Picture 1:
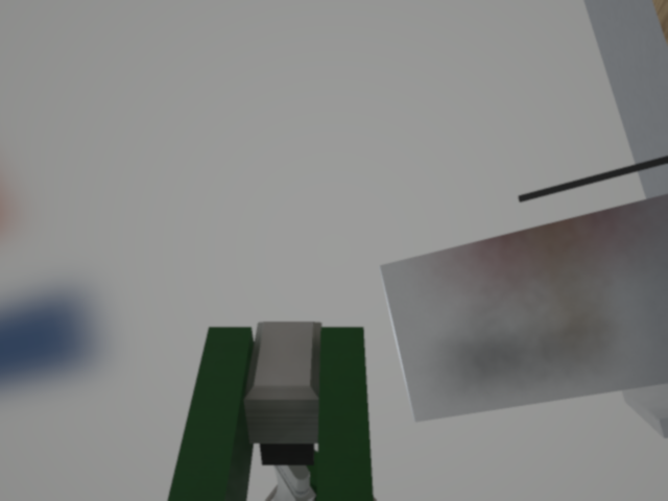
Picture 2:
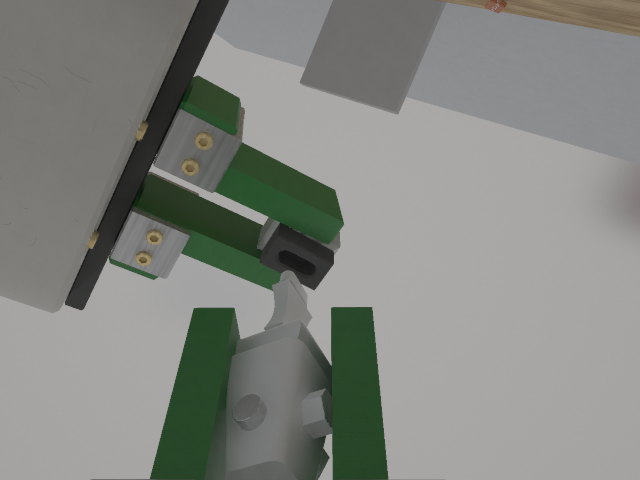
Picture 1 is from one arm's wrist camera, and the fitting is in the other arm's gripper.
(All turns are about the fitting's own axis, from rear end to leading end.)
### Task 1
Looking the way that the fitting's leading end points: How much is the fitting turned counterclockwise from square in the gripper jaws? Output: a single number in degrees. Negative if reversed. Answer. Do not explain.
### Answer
25

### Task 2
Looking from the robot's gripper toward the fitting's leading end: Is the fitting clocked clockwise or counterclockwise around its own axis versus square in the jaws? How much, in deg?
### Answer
counterclockwise, 25°

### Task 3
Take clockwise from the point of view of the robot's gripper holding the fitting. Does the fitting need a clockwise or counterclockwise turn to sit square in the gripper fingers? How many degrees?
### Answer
clockwise, 25°
